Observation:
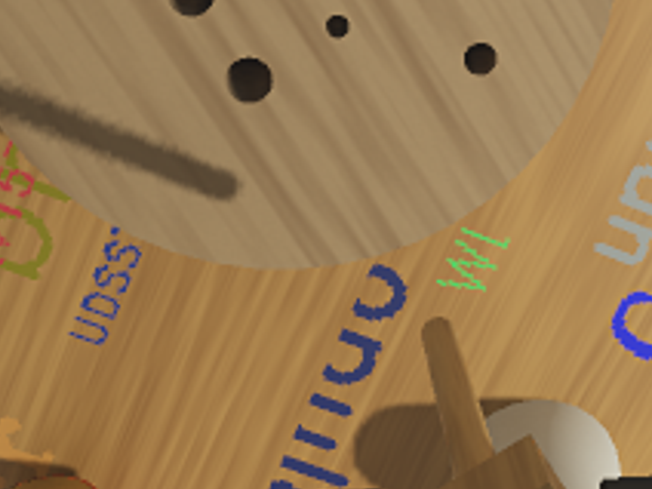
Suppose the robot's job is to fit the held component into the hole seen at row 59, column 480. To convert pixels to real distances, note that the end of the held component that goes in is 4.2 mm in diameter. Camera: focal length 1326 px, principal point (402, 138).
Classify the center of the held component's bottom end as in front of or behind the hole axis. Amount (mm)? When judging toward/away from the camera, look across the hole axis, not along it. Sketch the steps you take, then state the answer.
Tip at (438, 333), hole at (480, 59)
Gap along the axis ≈ 29.6 mm
Pushed straight in, it lands at (419, 242)
Its miss has a component of 156.4 px away from the viewer
Scale that way ≈ 6.87 px/mm
Offset = 156.4 / 6.87 = 22.8 mm
Answer: 22.8 mm behind
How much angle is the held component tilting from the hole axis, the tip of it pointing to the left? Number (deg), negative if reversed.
2
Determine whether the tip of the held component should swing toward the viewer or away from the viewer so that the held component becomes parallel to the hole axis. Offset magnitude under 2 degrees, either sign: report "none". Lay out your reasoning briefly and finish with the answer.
Tip at (438, 333)
30 mm back along its center line: (466, 435)
If it were straight, that would be at (465, 465)
The difference has a component of 27.7 px toward the viewer
At about 9.07 px/mm, that's 27.7 / 9.07 = 3.1 mm
Its rear end leans asin(3.1 / 30) = 6° that way, so its tip points away from the viewer
Answer: Toward
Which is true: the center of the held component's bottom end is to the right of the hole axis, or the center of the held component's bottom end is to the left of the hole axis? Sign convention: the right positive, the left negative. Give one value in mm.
-15.7
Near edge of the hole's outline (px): (475, 43)
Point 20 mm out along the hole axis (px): (500, 97)
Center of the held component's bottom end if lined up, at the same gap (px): (511, 119)
